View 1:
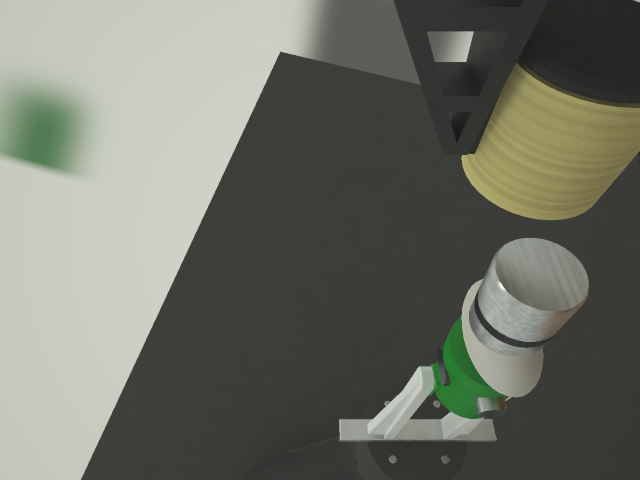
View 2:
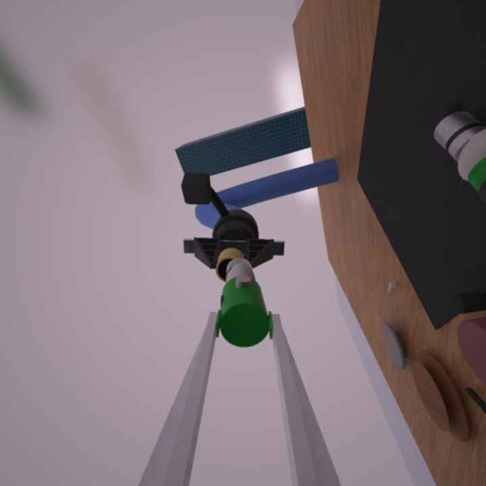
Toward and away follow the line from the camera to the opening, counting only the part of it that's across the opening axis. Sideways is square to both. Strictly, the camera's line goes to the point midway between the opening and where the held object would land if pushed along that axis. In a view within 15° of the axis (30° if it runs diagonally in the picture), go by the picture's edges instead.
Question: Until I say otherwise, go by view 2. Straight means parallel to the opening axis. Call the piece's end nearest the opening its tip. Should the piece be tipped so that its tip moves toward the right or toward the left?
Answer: Its tip should move toward the right.

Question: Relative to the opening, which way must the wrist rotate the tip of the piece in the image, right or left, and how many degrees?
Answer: Right, 3.8 degrees

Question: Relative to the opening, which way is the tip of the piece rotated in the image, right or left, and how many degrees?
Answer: Left, 3.8 degrees

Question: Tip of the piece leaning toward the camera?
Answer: No

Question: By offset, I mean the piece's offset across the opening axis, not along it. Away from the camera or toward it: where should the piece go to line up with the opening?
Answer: Away from it

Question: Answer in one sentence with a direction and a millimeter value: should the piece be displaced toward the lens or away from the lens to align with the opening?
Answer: It should be displaced 13.3 mm away from the lens.

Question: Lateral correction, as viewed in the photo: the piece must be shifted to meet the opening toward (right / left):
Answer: Left
